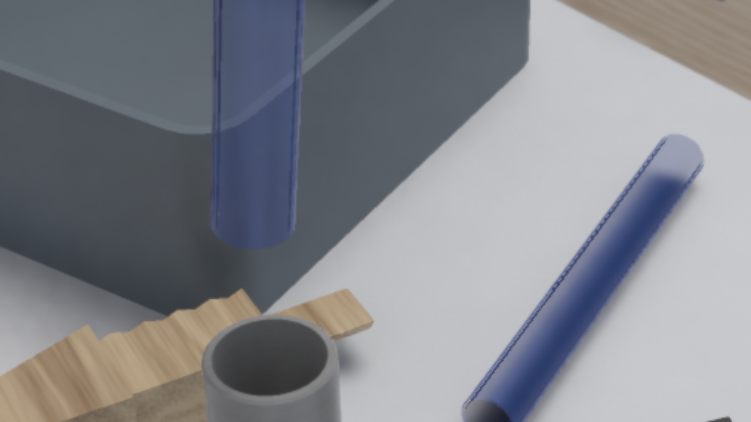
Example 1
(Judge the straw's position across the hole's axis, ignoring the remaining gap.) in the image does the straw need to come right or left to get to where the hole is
right
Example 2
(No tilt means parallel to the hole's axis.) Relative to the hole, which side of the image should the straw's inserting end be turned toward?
Right
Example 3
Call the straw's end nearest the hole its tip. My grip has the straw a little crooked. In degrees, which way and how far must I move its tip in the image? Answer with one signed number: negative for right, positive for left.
-5°
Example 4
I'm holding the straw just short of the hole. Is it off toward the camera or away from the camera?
It's off away from the camera.
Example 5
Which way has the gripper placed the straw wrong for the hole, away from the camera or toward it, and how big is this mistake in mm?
Away from the camera, 1.3 mm.
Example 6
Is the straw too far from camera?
Yes
